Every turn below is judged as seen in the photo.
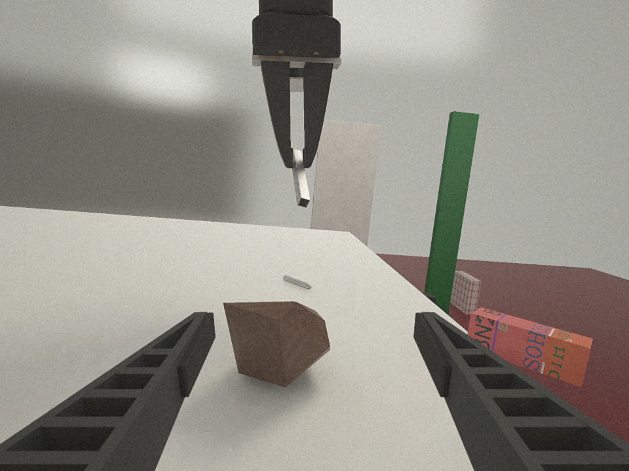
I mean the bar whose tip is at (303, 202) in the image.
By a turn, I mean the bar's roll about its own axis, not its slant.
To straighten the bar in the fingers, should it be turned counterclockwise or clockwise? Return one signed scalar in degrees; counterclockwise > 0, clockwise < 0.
18
